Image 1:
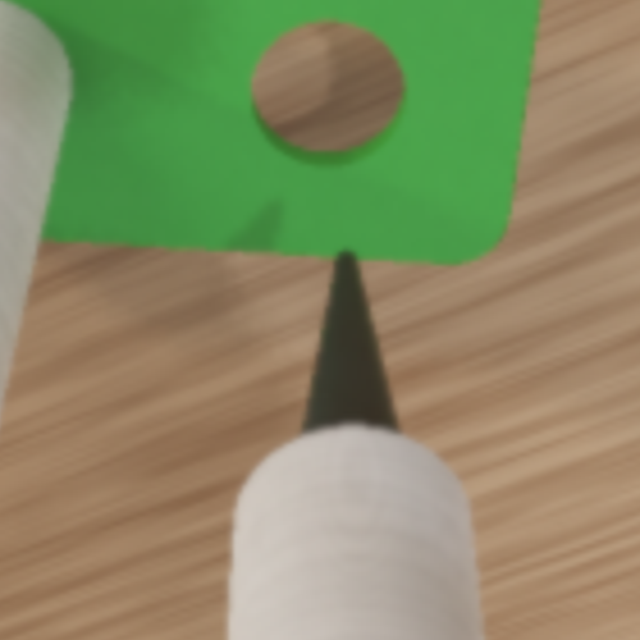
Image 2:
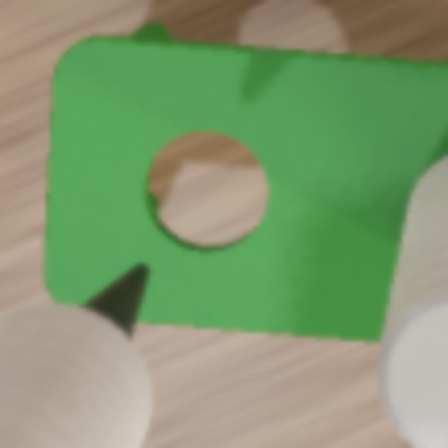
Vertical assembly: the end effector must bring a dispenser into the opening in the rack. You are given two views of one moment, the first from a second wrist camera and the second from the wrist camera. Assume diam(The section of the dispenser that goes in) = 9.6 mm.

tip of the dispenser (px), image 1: x=346, y=259
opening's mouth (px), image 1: x=328, y=95
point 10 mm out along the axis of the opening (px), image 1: x=329, y=139
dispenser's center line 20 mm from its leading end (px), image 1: x=349, y=385
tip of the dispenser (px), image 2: x=141, y=271
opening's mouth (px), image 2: x=205, y=191
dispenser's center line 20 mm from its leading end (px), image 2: x=101, y=329
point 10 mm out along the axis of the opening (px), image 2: x=191, y=210
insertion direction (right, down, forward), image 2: [0.04, -0.13, 0.99]
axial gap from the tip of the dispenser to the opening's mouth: 34.6 mm
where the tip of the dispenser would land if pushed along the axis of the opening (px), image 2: x=196, y=196
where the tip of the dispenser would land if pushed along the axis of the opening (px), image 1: x=340, y=90

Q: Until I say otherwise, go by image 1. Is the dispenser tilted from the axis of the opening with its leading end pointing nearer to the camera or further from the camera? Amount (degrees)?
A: 0°

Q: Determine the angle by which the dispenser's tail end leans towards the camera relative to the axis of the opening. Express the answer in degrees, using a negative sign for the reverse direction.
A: 0
